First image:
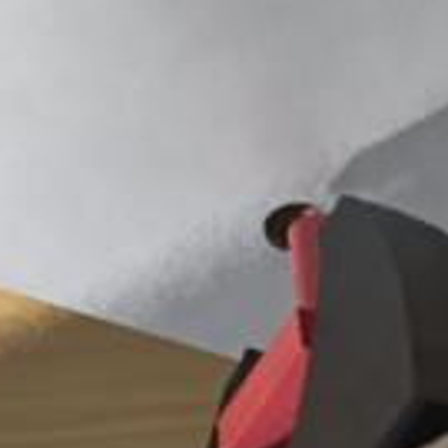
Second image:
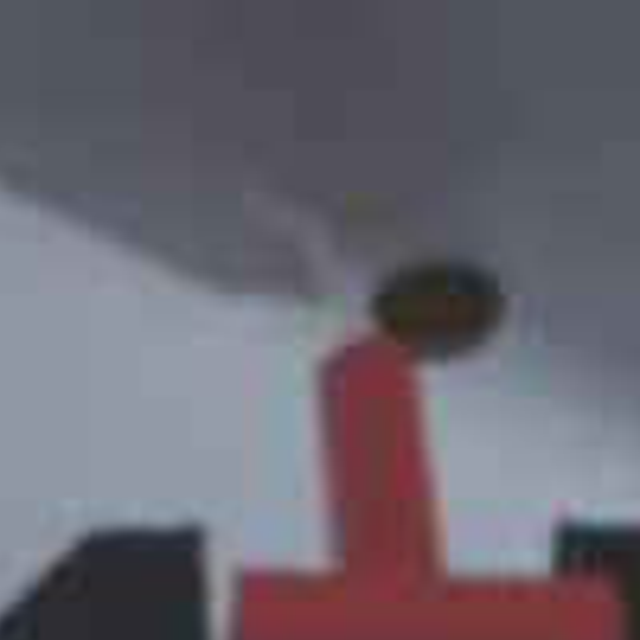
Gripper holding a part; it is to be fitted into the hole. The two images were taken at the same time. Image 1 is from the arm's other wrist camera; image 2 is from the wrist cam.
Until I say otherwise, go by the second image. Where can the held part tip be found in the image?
(360, 337)

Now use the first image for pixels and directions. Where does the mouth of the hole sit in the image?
(296, 227)

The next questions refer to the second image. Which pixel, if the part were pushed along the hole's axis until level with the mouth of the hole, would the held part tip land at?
(357, 314)

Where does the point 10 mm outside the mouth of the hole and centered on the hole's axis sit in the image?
(455, 431)

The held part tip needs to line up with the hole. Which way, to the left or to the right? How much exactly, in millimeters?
right, 4.4 mm

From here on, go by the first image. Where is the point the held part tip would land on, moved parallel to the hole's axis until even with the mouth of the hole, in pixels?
(311, 201)

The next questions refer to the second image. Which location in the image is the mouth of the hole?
(436, 312)

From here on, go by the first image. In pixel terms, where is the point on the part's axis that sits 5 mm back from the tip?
(316, 241)

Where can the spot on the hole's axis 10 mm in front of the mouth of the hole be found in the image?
(302, 287)

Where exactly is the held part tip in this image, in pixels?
(312, 212)

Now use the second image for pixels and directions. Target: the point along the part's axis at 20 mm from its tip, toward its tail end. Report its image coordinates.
(390, 595)
